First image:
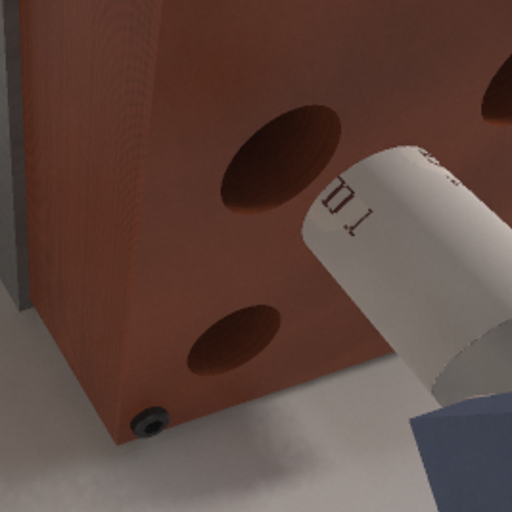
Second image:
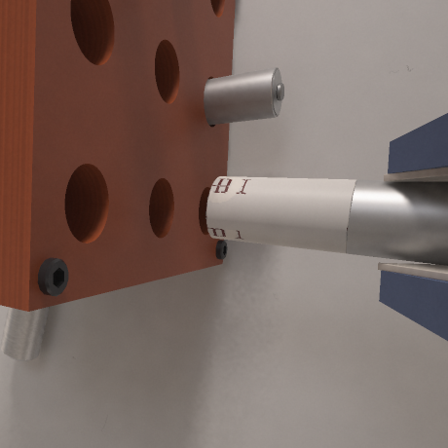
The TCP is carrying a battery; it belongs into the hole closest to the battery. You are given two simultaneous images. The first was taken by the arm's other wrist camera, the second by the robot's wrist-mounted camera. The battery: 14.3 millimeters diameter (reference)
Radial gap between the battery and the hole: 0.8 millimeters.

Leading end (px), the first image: [364, 200]
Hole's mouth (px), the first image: [279, 163]
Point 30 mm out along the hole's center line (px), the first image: [436, 315]
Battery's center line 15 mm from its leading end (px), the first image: [446, 286]
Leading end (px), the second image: [216, 207]
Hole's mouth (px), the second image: [162, 208]
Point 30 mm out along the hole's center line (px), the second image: [294, 209]
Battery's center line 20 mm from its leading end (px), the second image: [319, 214]
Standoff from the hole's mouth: 15.0 mm
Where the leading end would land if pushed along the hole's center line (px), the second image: [154, 206]
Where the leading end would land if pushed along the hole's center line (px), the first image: [289, 131]

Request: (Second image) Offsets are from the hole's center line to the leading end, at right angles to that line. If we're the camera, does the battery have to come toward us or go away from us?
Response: away from us

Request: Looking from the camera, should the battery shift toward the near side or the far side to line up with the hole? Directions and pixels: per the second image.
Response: Far side

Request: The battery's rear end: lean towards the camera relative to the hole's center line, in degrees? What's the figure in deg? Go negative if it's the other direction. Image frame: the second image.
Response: 0

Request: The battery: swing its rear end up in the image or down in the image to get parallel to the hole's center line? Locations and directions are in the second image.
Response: Up

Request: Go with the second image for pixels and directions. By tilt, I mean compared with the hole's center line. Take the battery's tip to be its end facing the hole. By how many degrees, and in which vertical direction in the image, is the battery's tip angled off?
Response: 4° up

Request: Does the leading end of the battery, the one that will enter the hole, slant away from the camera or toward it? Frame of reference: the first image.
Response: away

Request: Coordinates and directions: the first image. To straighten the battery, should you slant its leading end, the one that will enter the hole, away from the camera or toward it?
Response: toward
